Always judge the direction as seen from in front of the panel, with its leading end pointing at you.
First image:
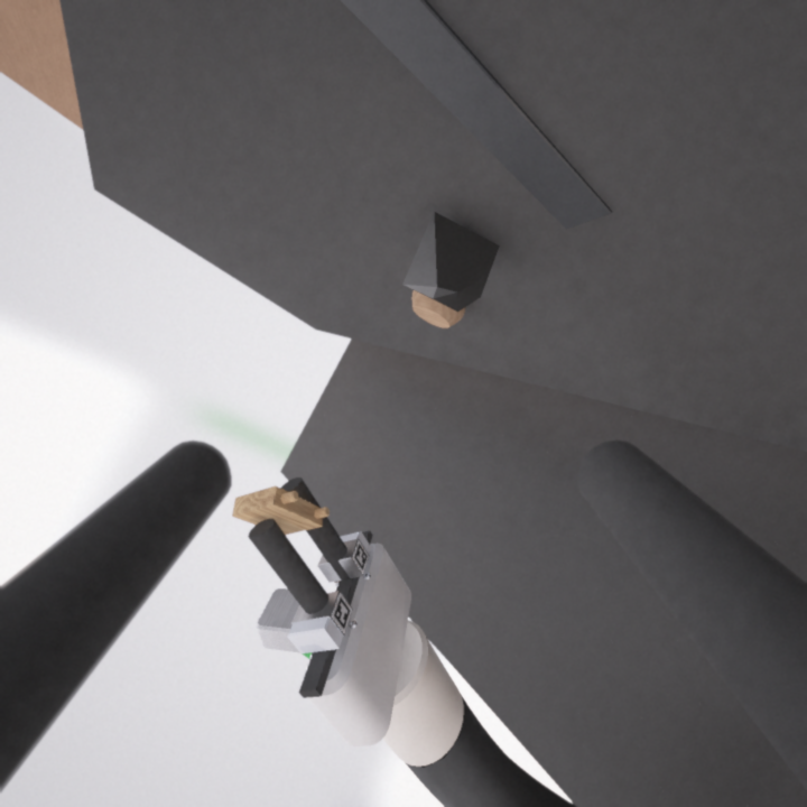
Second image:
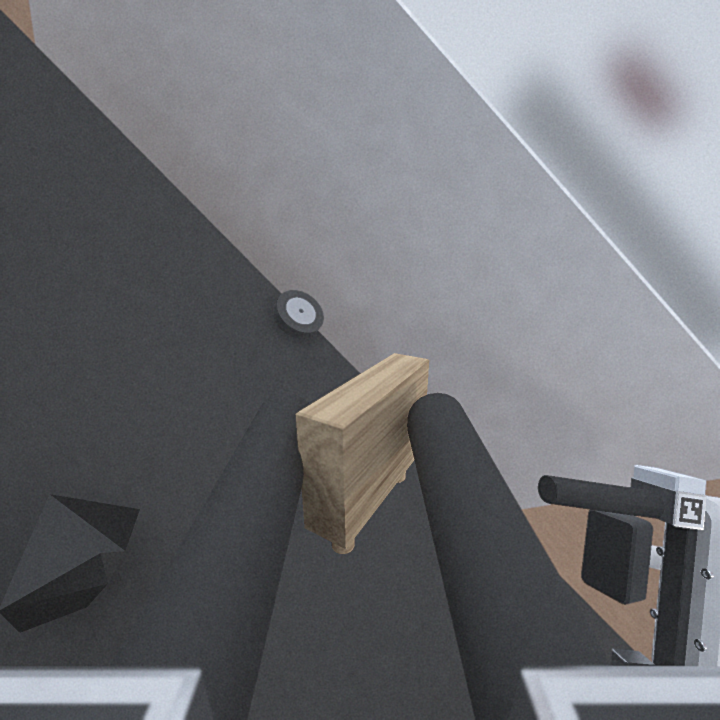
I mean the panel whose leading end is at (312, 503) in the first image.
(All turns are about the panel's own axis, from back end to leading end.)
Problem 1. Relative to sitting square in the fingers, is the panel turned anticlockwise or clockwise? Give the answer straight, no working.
Anticlockwise
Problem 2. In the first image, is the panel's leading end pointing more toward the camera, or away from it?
Toward
